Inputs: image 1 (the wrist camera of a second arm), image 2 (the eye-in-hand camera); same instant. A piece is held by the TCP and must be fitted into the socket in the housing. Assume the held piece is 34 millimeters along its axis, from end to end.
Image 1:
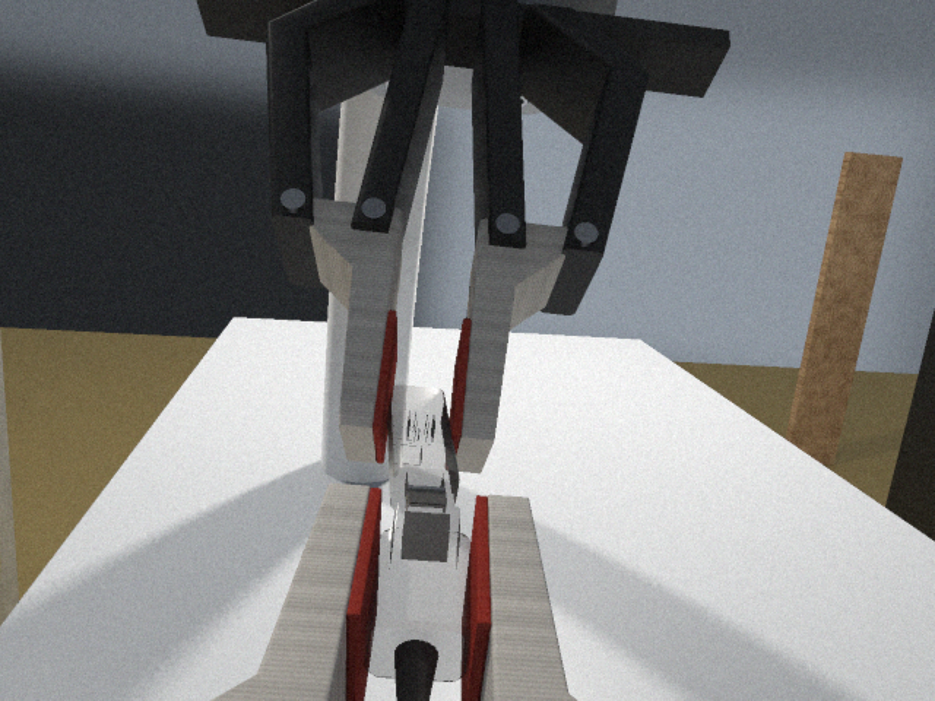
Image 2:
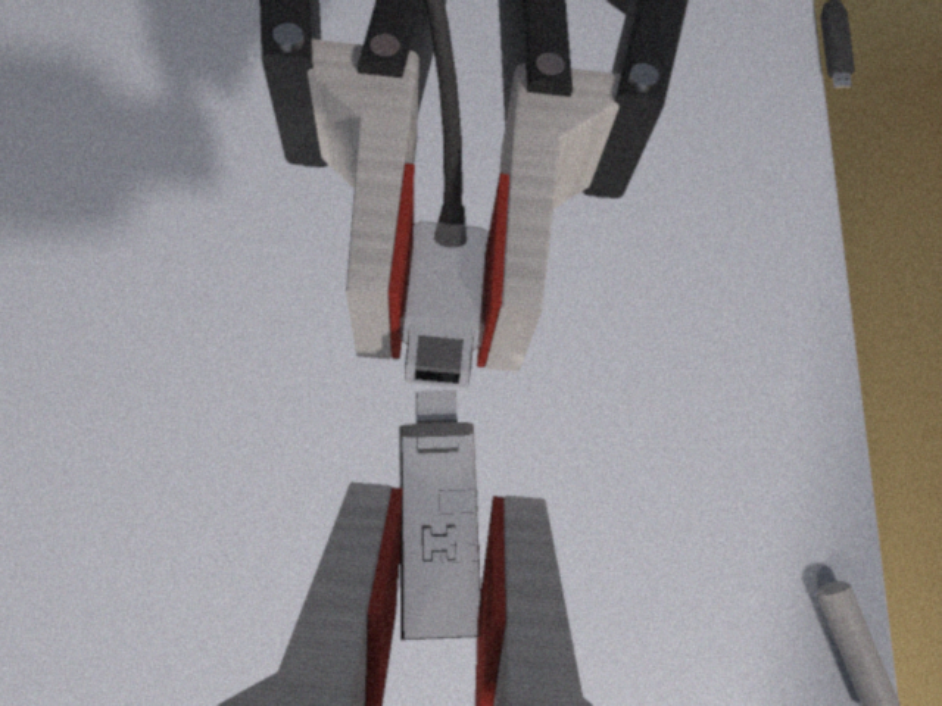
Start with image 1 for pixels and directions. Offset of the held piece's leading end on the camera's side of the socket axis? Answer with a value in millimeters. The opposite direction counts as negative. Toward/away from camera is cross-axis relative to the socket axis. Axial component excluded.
0.0

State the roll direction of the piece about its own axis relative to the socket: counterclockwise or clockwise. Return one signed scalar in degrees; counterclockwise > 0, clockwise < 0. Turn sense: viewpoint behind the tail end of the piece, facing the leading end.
4

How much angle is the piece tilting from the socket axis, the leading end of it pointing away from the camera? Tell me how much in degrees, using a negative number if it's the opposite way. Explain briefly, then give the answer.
Leading end at (427,512)
30 mm back along its center line: (416,415)
If it were straight, that would be at (435,408)
The difference has a component of 7.9 px away from the camera
At about 4.45 px/mm, that's 7.9 / 4.45 = 1.8 mm
Its tail end leans asin(1.8 / 30) = 3° that way, so its leading end points towards the camera
=> -3

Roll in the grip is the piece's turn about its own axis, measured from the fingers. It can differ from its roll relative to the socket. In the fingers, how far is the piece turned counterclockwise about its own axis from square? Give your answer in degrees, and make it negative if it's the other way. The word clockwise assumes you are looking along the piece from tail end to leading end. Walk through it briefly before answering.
Across its leading end, its midline runs from (407,511) to (445,513)
Square in the fingers, that would run from (407,511) to (446,512)
So it's rolled about 2° counterclockwise
=> 2
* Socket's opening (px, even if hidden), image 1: (426,523)
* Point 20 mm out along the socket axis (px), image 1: (432,446)
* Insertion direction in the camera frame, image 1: [-0.01, 0.47, -0.88]
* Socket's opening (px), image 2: (437,376)
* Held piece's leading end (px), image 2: (436,393)
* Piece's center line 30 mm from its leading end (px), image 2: (441,607)
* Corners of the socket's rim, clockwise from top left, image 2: (414,369), (460,373), (458,384), (414,379)
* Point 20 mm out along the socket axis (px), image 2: (424,510)
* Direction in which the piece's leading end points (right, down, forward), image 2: [-0.04, -0.94, 0.33]
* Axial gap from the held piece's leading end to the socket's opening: 2.6 mm
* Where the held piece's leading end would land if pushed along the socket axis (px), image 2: (437,376)
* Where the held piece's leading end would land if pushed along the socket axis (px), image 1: (426,523)
